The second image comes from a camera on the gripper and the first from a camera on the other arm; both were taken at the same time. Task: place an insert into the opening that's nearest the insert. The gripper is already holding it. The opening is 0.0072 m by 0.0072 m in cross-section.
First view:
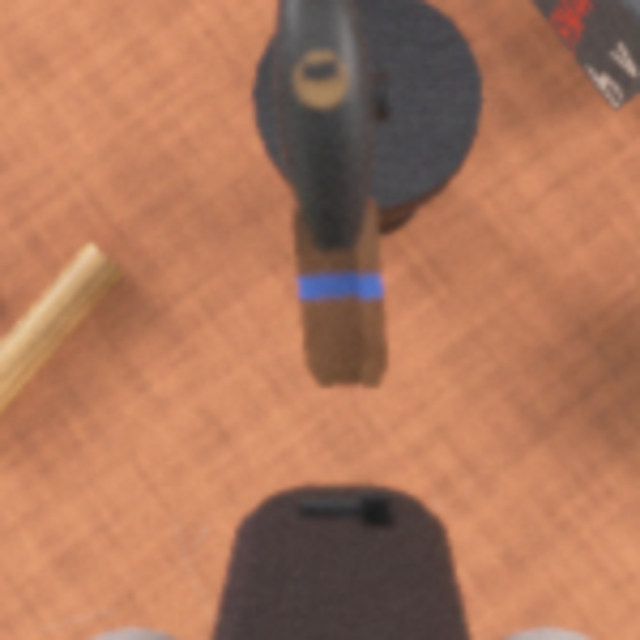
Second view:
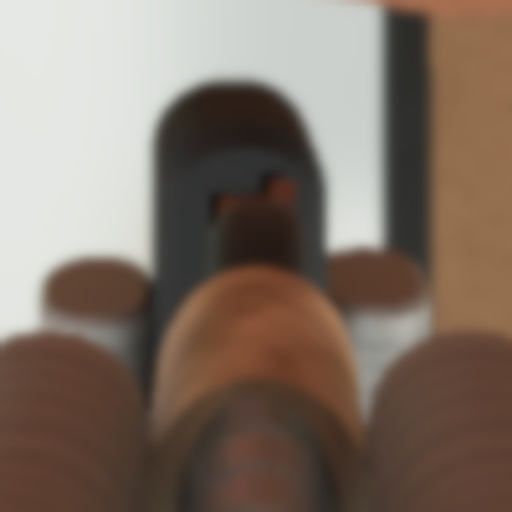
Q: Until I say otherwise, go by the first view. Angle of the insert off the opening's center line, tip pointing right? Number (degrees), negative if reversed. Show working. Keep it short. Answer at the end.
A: Tip at (348,382)
20 mm back along its center line: (328,140)
If it were straight, that would be at (349,139)
The difference has a component of 21.0 px left
At about 12.48 px/mm, that's 21.0 / 12.48 = 1.7 mm
Its rear end leans asin(1.7 / 20) = 5° that way, so its tip points right
Final answer: 5
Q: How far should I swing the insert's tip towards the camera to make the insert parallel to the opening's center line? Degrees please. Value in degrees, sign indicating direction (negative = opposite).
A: 0
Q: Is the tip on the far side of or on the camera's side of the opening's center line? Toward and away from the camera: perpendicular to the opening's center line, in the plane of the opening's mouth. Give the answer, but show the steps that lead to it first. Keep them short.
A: The first view: tip at (348,382), opening at (346,508)
The second view: tip at (257,207), opening at (247,212)
Let g be the gap along the axis, d the offset away from the first view's camera, and s the offset to the right in the first view
s ≈ 0.2 mm
In the first view it looks 10.3 mm out along the axis: 0.94 g + 0.34 d = 10.3
In the second view it looks -0.2 mm out along the axis: 0.37 g - 0.91 d + 0.18 s = -0.2
Solving: g = 9.5 mm, d = 4.1 mm
Final answer: Far side
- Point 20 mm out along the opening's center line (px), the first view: (346,265)
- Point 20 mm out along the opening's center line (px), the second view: (265,298)
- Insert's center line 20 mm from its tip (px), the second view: (257,300)
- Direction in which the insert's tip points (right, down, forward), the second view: [0.00, -0.20, 0.98]
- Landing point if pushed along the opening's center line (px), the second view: (249,171)
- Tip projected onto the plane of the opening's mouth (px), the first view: (348,492)
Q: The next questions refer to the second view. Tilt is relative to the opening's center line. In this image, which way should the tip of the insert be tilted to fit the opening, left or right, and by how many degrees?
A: Left, 5 degrees
